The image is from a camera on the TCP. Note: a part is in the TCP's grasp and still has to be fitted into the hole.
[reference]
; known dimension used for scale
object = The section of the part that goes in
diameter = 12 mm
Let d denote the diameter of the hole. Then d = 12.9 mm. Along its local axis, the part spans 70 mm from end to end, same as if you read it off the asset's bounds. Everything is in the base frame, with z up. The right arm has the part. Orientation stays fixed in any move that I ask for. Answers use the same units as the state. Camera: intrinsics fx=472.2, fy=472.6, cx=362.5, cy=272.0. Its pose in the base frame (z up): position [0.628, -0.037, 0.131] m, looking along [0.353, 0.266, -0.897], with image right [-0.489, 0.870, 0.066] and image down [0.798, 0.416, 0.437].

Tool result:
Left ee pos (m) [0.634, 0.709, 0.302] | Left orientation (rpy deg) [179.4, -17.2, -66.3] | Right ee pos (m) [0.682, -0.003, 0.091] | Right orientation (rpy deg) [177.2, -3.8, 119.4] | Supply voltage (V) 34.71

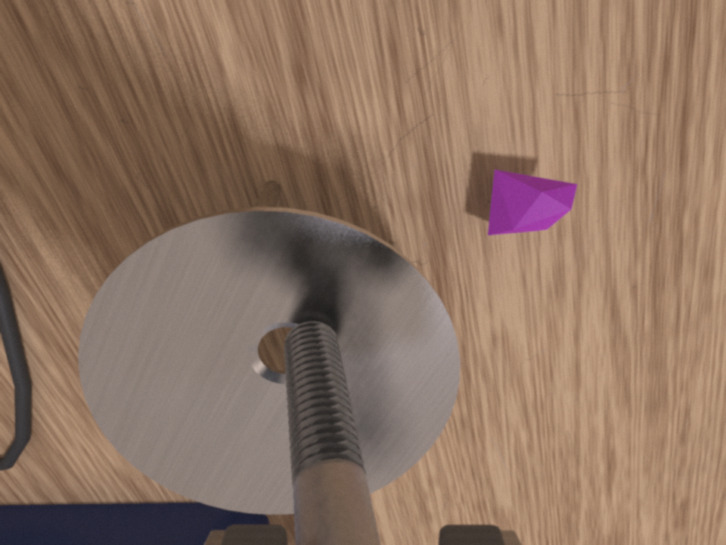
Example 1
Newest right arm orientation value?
[177.2, -3.8, 119.4]
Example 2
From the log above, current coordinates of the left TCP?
[0.634, 0.709, 0.302]
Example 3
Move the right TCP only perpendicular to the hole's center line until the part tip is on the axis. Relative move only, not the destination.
[0.006, -0.003, 0.000]
